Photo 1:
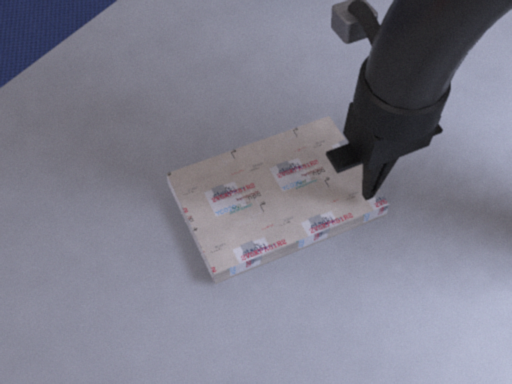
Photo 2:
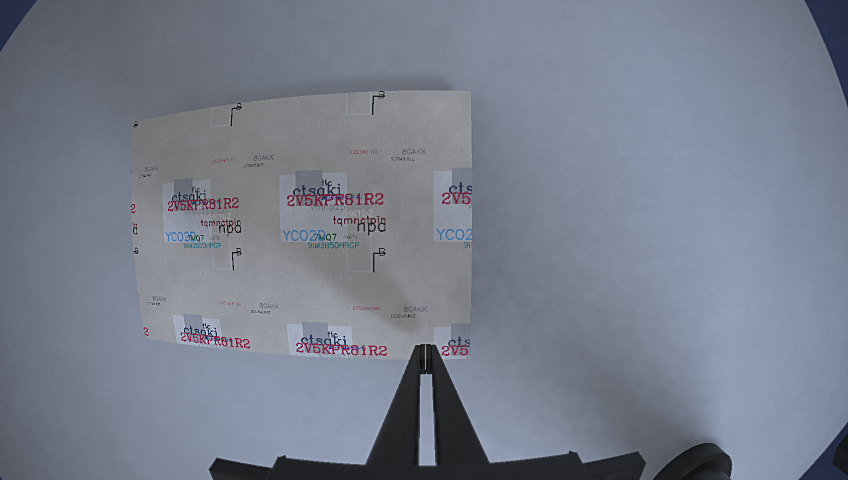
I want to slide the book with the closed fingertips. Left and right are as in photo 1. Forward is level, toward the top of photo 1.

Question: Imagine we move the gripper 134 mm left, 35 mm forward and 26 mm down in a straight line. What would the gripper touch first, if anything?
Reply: The book
